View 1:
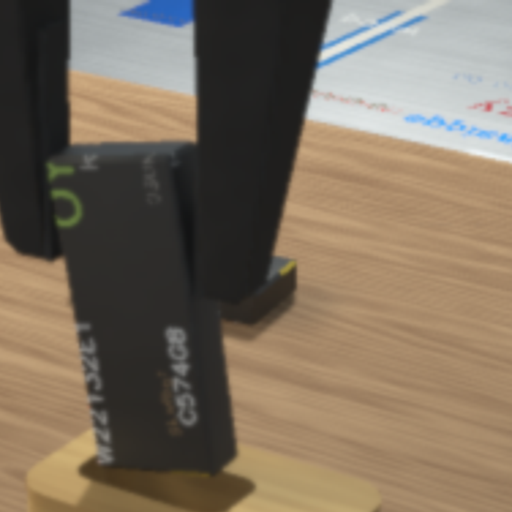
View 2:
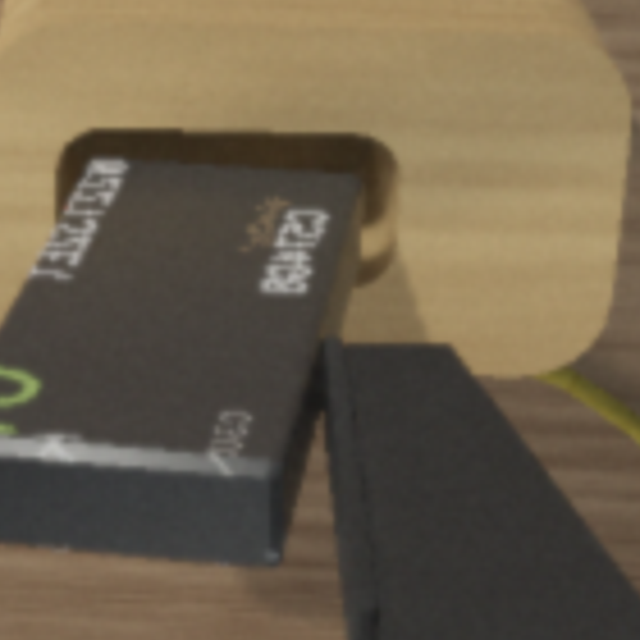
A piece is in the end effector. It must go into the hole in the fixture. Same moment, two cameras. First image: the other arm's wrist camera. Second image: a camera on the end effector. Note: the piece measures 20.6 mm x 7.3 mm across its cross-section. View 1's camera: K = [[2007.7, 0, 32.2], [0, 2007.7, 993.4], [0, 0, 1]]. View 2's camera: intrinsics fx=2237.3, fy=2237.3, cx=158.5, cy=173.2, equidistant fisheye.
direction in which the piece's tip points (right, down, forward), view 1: [0.18, 0.80, 0.57]
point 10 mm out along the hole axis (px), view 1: (165, 413)
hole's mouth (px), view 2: (227, 209)
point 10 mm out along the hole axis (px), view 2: (229, 265)
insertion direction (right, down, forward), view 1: [0.04, 0.75, 0.66]
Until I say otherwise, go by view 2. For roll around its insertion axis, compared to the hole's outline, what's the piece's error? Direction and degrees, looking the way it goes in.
Counterclockwise 2°
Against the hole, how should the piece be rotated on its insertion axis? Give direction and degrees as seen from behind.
Clockwise 2°
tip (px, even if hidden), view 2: (226, 208)
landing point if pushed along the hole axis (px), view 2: (226, 198)
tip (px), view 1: (168, 463)
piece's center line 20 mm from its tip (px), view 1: (147, 327)
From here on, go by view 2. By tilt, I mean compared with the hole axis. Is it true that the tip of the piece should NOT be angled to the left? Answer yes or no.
no
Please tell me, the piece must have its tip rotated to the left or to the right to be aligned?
To the left.
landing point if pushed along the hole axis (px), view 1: (168, 475)
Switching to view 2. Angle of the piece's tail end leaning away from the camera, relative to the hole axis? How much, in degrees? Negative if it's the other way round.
-1
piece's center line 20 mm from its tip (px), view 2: (179, 324)
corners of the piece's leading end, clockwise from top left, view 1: (103, 467), (125, 451), (234, 460), (213, 476)
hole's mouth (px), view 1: (165, 478)
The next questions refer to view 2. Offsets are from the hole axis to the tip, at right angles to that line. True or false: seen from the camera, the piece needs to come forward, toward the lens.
False
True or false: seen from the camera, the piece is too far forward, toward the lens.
True
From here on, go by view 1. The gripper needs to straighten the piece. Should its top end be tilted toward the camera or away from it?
toward
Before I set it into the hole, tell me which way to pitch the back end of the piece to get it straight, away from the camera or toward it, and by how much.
Toward the camera by 6°
